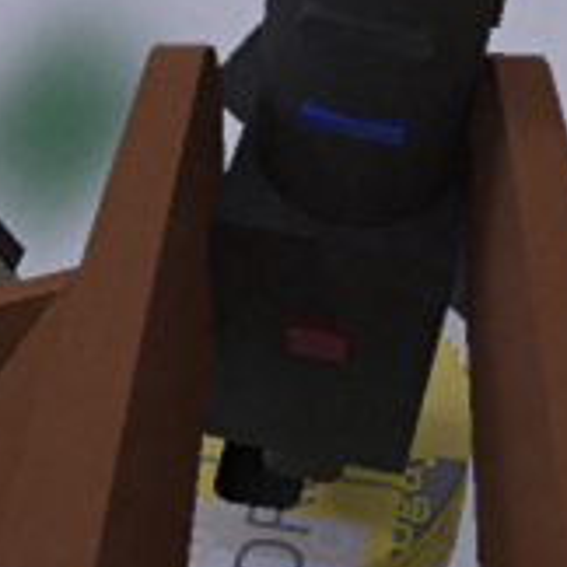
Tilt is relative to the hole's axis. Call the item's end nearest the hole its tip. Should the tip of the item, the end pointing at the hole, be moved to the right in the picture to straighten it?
Yes
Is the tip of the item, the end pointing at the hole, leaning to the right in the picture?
No
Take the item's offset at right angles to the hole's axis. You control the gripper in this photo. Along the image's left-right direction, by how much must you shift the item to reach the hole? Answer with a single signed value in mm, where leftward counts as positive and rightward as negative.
+4.3 mm
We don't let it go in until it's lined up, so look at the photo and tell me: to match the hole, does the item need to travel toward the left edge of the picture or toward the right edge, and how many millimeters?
Toward the left edge, 4.3 mm
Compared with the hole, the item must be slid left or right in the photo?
Left
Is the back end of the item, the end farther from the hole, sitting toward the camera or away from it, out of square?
Toward the camera
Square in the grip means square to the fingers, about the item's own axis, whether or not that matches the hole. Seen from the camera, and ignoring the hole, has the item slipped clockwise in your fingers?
Yes
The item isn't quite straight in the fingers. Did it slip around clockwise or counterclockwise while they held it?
It slipped around clockwise, 8 degrees.
